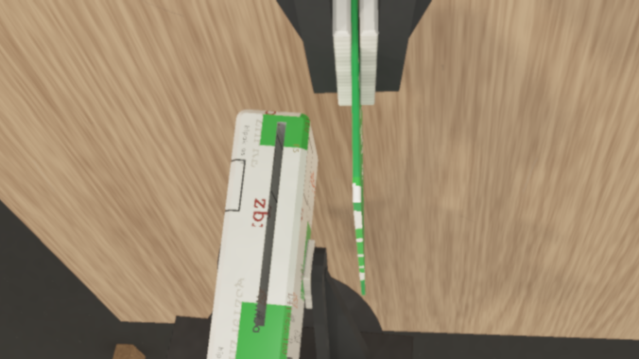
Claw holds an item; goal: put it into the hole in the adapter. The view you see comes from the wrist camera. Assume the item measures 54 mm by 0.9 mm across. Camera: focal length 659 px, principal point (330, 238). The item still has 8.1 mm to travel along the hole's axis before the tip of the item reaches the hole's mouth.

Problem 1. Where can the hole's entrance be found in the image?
(271, 221)
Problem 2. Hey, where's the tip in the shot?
(361, 189)
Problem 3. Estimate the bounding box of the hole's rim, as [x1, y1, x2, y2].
[254, 121, 286, 326]
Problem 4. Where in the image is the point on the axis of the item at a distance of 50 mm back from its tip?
(358, 110)
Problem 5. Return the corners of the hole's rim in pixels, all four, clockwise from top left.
(277, 121), (286, 122), (264, 326), (254, 325)
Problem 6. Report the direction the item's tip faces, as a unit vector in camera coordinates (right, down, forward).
[0.06, 0.21, 0.98]
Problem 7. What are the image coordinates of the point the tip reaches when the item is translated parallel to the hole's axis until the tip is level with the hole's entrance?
(361, 197)
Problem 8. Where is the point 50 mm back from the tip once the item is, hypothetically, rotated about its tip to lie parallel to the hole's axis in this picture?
(362, 117)
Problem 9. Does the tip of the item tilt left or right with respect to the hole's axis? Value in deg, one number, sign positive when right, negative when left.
+1
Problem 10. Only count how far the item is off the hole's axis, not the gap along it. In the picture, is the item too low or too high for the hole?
It's too high in the picture.
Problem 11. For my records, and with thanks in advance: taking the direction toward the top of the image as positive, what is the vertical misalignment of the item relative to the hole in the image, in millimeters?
+6.3 mm
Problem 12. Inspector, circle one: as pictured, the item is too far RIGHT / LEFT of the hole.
Right
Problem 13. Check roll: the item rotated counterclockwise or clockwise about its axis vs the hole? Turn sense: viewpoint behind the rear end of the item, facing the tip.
counterclockwise
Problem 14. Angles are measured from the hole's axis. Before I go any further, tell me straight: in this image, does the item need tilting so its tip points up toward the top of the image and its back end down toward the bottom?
Yes
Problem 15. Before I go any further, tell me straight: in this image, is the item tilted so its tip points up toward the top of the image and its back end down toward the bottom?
No
